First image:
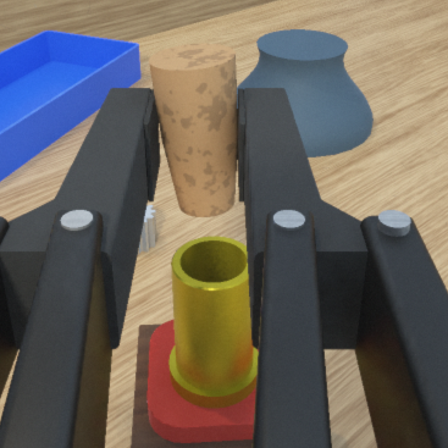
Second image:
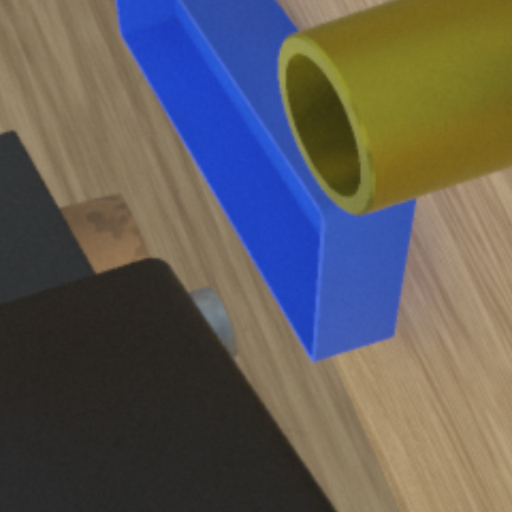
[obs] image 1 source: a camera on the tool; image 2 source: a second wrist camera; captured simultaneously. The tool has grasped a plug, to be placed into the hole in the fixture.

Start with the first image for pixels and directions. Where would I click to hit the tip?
(207, 202)
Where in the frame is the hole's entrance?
(213, 260)
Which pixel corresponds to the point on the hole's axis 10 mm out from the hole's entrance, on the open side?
(213, 230)
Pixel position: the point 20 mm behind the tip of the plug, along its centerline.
(199, 125)
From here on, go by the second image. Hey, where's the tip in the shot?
(142, 247)
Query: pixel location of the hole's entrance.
(321, 125)
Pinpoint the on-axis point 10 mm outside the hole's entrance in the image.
(240, 152)
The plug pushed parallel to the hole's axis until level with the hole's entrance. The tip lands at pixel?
(370, 173)
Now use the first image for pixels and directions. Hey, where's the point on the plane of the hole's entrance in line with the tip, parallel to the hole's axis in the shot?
(208, 288)
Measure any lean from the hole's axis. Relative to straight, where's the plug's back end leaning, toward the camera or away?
It's leaning away from the camera.
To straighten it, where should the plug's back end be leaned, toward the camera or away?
It should be leaned toward the camera.
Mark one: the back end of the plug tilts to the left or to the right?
left
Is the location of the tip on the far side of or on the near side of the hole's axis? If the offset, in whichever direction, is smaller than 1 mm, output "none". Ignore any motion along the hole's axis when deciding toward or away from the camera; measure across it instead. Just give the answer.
near side
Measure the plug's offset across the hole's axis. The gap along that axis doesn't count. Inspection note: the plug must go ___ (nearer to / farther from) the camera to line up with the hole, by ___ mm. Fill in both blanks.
Farther from, 11.2 mm
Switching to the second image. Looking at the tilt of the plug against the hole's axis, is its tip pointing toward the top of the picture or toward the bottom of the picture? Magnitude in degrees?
2° up
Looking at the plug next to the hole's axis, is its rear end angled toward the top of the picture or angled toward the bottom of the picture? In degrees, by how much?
2° down
